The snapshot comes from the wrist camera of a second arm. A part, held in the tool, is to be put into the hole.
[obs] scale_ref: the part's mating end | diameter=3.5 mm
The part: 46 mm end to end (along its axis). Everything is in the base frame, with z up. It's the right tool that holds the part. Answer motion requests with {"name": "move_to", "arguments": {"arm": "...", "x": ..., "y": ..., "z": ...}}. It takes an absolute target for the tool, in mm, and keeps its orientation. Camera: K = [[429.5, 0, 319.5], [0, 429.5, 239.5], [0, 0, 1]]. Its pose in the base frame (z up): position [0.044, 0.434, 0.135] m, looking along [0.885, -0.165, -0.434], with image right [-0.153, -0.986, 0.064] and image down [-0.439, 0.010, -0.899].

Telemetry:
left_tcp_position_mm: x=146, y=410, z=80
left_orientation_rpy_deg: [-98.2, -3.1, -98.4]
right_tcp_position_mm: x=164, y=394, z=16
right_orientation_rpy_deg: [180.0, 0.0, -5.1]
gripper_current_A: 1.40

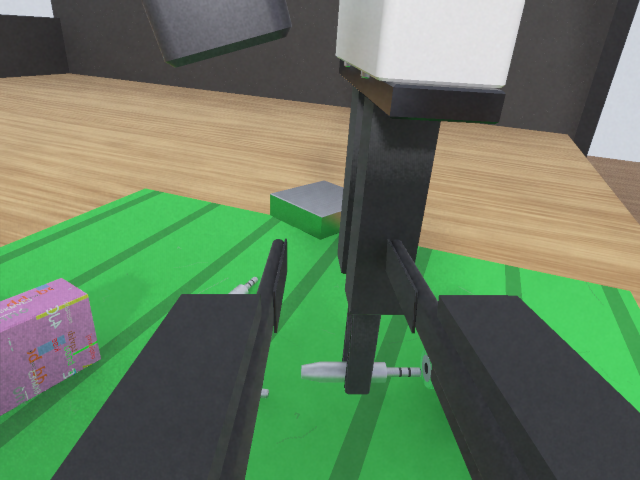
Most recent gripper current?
1.40 A
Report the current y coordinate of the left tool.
410
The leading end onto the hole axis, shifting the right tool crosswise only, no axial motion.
{"name": "move_to", "arguments": {"arm": "right", "x": 163, "y": 394, "z": 19}}
